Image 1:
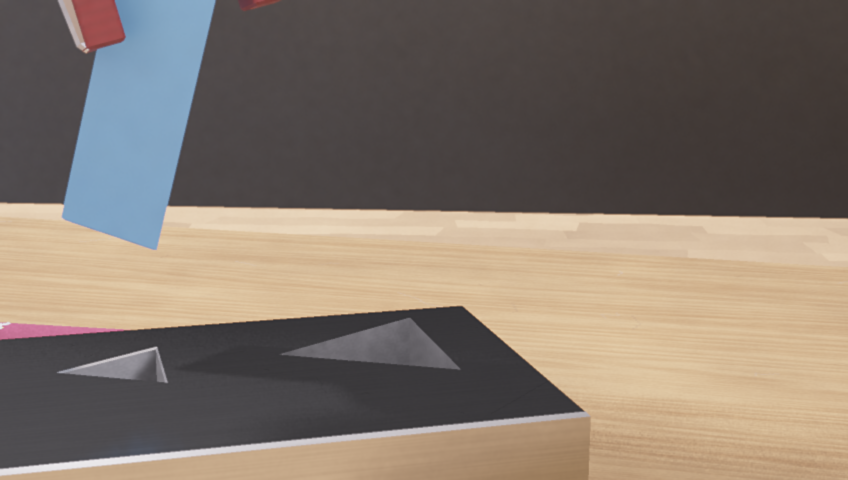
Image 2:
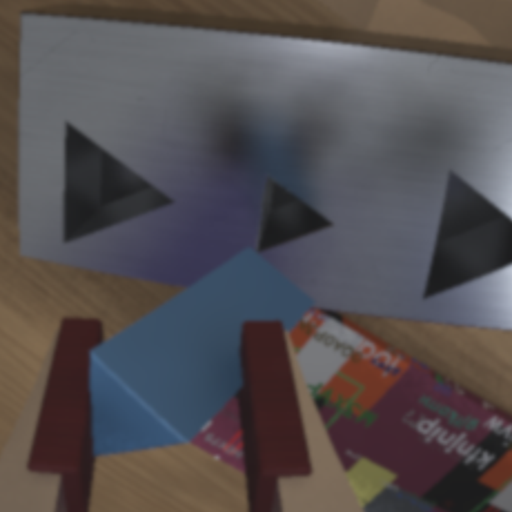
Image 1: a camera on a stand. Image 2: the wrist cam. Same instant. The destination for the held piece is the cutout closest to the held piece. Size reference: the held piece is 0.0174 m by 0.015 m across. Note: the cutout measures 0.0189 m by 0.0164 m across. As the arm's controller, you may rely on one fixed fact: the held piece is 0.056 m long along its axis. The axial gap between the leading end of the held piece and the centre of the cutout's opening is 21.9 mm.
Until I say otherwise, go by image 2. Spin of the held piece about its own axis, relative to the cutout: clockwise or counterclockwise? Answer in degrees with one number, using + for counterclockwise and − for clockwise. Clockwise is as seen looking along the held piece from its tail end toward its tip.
2
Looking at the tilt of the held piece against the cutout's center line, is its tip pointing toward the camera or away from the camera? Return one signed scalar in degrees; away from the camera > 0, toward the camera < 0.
5
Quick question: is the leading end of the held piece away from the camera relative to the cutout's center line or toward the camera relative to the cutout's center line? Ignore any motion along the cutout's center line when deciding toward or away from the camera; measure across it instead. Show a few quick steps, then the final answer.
Image 2: tip at (268, 291), cutout at (285, 218)
Image 1: tip at (121, 229), cutout at (127, 366)
Let g be the gap along the axis, d the offset away from image 2's camera, and s the offset to the right in image 2
s ≈ 0.3 mm
In image 2 it looks 15.1 mm out along the axis: 0.37 g + 0.93 d = 15.1
In image 1 it looks 23.1 mm out along the axis: 0.95 g + 0.31 d + 0.01 s = 23.1
Solving: g = 21.9 mm, d = 7.5 mm
Answer: away
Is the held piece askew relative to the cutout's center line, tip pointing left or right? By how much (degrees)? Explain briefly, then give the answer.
Tip at (268, 291)
50 mm back along its center line: (143, 399)
If it were straight, that would be at (223, 454)
The difference has a component of 92.1 px left
At about 7.29 px/mm, that's 92.1 / 7.29 = 12.6 mm
Its tail end leans asin(12.6 / 50) = 15° that way, so its tip points right
Answer: 15° right
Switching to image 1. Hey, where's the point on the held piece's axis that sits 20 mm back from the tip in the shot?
(146, 116)
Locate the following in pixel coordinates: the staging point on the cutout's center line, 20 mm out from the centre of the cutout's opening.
(121, 250)
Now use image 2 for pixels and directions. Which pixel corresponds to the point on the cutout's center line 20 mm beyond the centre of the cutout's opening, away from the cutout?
(276, 254)
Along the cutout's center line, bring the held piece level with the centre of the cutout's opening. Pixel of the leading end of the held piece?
(279, 247)
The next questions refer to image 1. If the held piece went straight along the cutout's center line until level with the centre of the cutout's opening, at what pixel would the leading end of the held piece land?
(126, 353)
